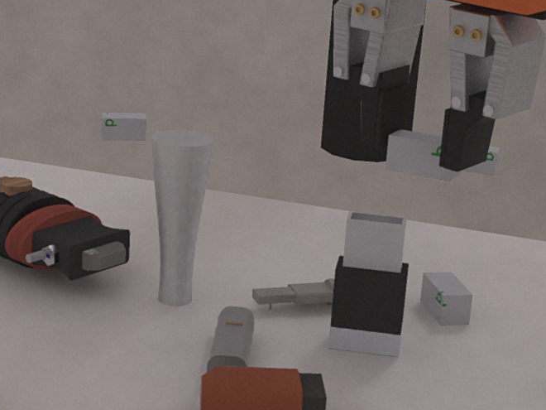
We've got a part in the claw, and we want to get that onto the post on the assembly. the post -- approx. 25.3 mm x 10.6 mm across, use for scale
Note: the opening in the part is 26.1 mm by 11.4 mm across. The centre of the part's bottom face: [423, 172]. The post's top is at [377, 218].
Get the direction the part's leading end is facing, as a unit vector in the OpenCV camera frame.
[-0.07, 0.96, 0.28]
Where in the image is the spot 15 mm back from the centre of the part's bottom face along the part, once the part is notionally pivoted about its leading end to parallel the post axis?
[426, 138]
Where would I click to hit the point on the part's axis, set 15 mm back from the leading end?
[426, 138]
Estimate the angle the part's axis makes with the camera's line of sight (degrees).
76°
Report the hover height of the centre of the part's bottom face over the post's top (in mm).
21.9 mm
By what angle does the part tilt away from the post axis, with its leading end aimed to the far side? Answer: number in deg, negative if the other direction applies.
-3
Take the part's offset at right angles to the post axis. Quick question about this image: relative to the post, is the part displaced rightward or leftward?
It's displaced rightward.
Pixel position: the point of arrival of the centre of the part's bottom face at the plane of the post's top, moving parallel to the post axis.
[418, 220]
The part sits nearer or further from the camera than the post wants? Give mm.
Further, 2.9 mm.
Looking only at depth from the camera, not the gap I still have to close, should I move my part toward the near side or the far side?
Toward the near side.
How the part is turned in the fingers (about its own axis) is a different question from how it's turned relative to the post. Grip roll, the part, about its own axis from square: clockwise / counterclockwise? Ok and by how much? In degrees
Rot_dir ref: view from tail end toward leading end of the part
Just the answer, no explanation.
Counterclockwise, 14°
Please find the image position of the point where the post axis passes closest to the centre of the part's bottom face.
[381, 170]
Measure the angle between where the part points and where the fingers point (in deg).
4°
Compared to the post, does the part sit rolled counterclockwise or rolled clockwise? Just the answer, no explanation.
Clockwise
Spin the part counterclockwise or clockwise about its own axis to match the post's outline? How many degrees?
Counterclockwise, 17°
